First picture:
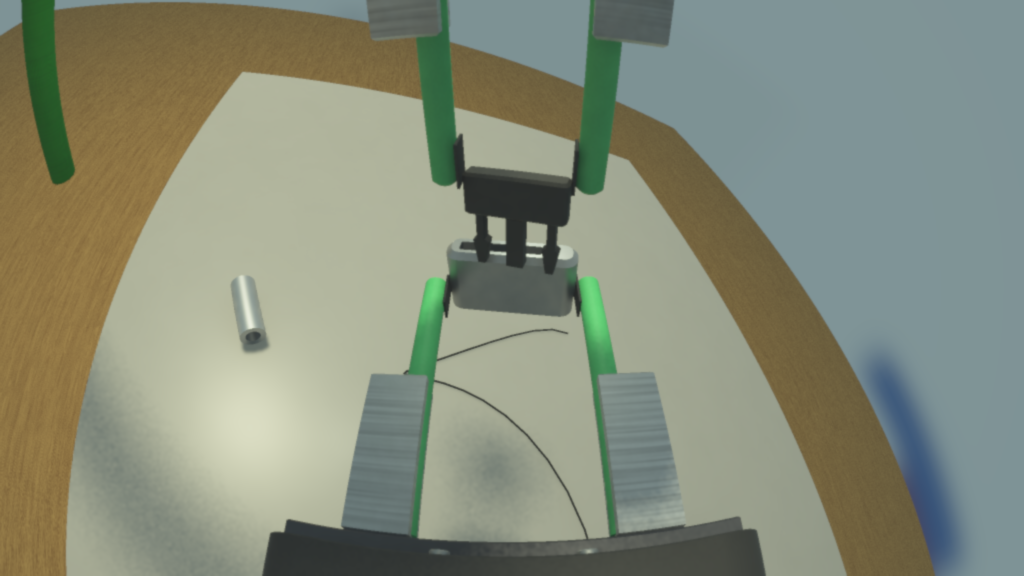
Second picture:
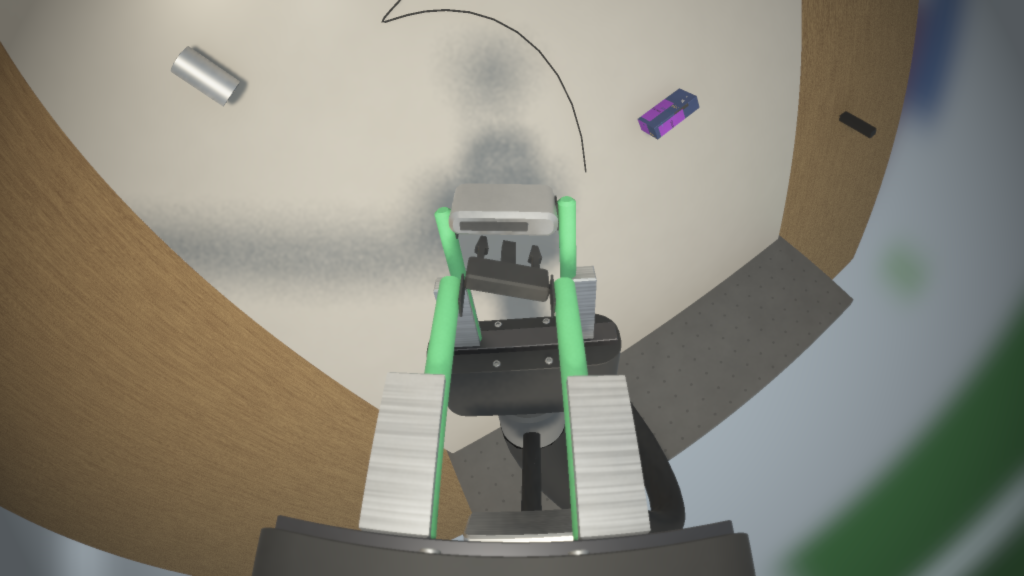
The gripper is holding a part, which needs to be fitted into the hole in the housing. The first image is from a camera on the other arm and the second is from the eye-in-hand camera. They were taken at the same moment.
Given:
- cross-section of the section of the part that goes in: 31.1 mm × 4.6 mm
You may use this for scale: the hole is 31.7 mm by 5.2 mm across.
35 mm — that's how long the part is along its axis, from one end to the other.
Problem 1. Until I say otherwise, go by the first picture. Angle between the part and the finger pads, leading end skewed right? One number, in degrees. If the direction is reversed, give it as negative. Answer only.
1
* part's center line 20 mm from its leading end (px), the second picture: x=507, y=268
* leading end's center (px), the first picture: x=516, y=264
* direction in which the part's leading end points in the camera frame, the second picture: [0.01, -0.61, 0.79]
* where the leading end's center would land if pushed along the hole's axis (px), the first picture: x=516, y=266

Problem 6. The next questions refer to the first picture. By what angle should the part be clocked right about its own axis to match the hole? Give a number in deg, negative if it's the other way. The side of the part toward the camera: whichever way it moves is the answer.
11

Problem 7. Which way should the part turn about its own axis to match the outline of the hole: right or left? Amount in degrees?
11° right

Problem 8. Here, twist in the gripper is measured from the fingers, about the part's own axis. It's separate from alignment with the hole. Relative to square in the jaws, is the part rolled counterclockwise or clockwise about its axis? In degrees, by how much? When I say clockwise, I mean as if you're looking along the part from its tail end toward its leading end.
11° clockwise
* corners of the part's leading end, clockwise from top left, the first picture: x=482, y=254, x=555, y=267, x=552, y=275, x=477, y=261
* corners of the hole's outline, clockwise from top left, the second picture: x=459, y=221, x=528, y=222, x=527, y=231, x=460, y=230
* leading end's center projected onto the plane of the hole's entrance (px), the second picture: x=508, y=243

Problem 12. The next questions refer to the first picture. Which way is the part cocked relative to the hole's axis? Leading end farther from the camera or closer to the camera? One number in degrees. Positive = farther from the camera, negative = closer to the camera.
-5

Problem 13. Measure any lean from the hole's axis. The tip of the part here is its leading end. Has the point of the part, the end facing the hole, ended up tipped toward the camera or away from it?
Toward the camera
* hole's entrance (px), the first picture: x=500, y=247

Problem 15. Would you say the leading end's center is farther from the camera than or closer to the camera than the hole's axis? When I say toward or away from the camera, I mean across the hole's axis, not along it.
closer
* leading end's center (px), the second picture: x=508, y=244
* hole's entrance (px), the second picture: x=493, y=226
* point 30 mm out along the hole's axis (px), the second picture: x=490, y=268

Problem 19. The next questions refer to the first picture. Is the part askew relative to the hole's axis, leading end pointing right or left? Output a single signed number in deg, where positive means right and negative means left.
0
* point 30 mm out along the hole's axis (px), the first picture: x=498, y=178
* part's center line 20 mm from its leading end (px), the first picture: x=516, y=215
